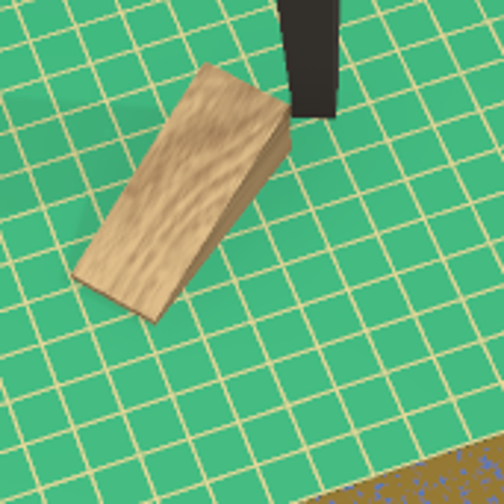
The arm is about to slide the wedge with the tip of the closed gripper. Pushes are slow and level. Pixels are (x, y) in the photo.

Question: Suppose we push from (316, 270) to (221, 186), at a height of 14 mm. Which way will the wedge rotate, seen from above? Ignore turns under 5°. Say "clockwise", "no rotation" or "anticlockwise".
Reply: no rotation
